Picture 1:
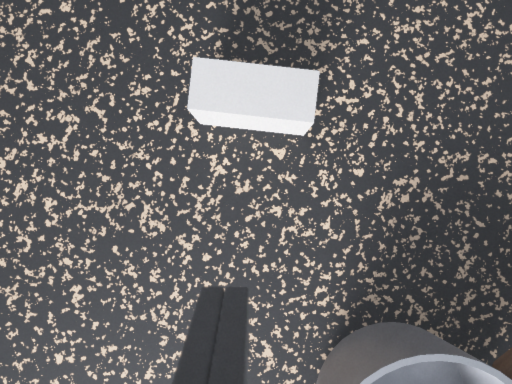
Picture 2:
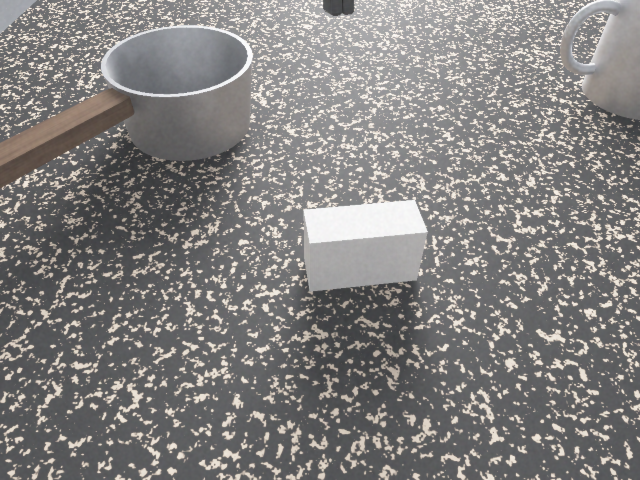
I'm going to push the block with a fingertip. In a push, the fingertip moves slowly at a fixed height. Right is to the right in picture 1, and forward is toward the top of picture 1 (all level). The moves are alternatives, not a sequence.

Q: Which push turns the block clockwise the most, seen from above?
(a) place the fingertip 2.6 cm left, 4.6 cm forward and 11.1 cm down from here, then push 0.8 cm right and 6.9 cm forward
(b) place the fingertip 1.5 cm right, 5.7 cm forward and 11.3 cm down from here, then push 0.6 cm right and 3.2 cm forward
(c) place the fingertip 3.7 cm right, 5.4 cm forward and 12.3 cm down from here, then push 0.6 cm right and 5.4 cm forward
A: (a)

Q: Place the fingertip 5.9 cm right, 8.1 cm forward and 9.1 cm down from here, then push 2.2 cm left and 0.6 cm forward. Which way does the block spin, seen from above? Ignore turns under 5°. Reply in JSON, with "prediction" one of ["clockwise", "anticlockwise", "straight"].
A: {"prediction": "straight"}

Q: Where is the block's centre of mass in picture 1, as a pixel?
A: (253, 100)

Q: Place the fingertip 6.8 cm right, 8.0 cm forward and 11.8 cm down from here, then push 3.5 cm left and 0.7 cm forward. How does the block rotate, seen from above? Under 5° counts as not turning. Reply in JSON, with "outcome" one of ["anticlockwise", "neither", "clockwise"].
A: {"outcome": "neither"}

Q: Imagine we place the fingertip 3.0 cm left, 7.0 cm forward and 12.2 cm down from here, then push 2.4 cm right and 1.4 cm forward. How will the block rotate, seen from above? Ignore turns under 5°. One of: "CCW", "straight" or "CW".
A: CW

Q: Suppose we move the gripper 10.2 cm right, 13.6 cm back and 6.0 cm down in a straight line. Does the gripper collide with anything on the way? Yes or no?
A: No

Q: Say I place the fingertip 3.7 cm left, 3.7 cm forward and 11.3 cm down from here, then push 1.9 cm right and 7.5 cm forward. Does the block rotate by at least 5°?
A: Yes.

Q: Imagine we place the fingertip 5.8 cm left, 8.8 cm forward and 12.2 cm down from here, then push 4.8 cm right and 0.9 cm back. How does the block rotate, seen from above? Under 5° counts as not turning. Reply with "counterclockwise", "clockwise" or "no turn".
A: counterclockwise

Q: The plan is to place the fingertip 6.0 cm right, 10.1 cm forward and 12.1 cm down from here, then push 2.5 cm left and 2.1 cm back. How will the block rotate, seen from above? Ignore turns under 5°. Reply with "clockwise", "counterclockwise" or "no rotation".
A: clockwise
